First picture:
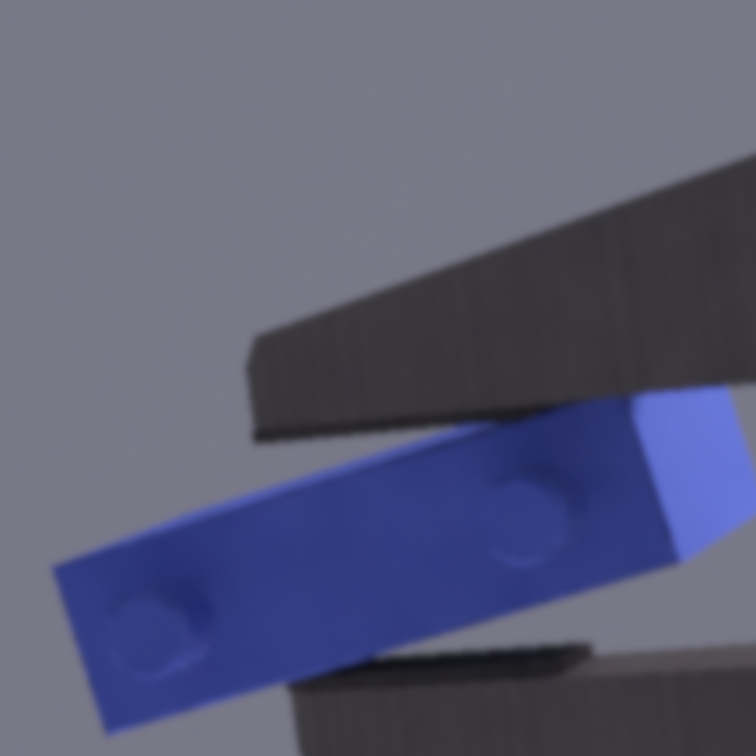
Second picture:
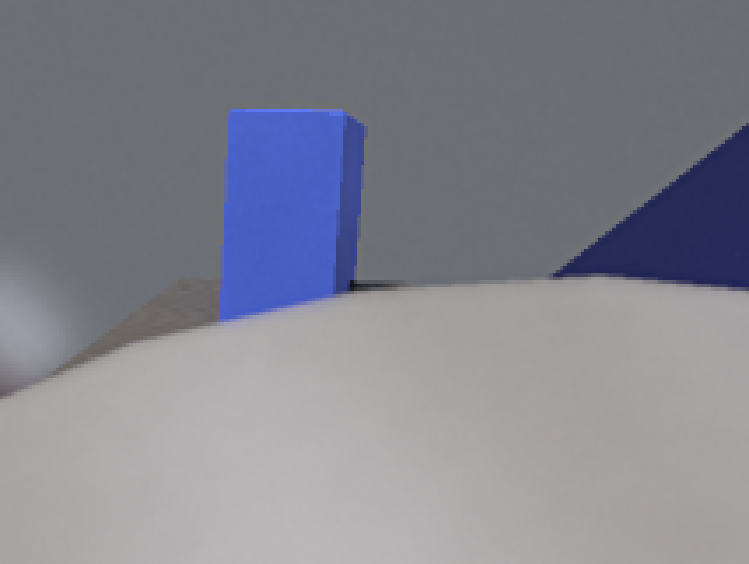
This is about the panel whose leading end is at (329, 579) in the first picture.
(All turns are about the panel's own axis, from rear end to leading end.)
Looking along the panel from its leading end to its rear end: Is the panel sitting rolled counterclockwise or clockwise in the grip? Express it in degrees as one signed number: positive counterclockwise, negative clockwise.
11

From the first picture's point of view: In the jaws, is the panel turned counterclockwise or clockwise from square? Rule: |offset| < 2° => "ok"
counterclockwise

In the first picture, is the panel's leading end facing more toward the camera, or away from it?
toward
